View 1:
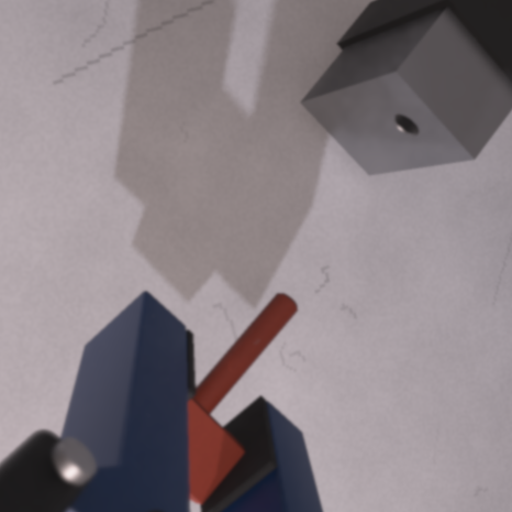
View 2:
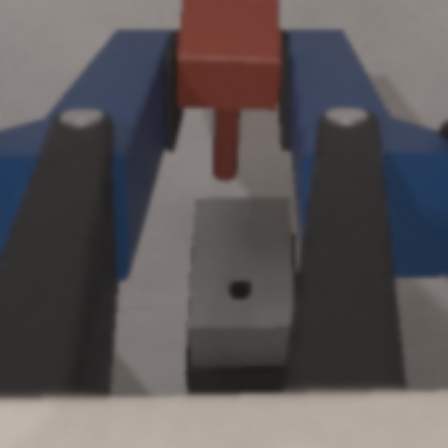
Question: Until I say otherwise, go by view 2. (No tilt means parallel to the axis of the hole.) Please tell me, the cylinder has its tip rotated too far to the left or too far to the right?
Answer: Too far to the left.
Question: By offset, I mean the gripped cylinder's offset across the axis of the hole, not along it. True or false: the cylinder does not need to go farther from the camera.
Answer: False
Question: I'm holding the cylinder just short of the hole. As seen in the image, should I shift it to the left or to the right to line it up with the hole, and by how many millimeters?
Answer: To the right, 2.2 mm
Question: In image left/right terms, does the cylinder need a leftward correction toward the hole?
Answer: No
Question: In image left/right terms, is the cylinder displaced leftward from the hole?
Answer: Yes
